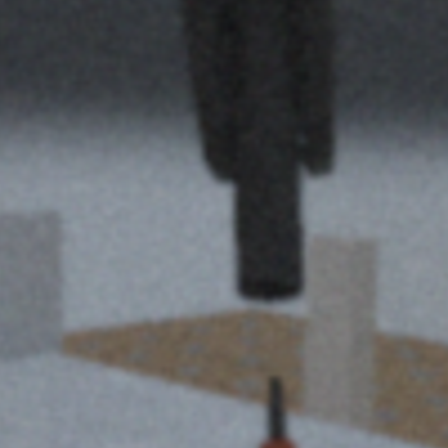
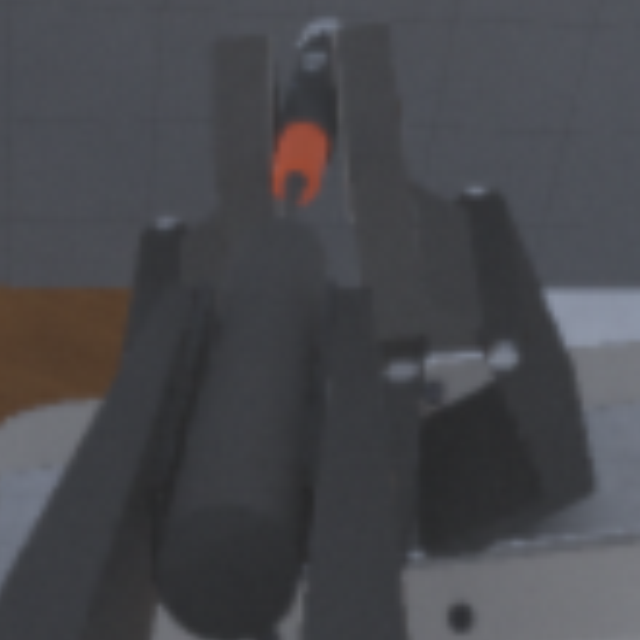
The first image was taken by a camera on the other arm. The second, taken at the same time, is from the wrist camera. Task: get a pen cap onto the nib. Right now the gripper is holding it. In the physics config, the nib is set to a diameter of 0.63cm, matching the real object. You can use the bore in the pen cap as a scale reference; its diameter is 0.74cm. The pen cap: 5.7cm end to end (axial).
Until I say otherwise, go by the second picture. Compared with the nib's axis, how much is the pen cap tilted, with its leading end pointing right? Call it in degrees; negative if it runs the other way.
-1
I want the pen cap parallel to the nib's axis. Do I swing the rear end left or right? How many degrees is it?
Left, 1°
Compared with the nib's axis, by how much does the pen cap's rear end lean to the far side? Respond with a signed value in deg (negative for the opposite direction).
0
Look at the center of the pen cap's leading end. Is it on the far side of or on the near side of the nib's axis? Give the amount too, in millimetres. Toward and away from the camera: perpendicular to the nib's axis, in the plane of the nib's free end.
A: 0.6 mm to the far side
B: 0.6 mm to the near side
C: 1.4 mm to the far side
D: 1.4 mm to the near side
C
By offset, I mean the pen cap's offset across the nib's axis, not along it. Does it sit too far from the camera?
Yes.
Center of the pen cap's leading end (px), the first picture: (270, 292)
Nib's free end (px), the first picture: (275, 378)
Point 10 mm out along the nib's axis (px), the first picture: (272, 311)
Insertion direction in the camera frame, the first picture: [0.05, 0.96, -0.27]
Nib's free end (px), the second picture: (289, 209)
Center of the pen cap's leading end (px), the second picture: (280, 262)
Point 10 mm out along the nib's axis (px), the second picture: (282, 241)
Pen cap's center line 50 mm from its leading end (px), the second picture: (237, 517)
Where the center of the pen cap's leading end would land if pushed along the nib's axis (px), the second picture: (288, 221)
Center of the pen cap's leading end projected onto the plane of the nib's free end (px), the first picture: (273, 375)
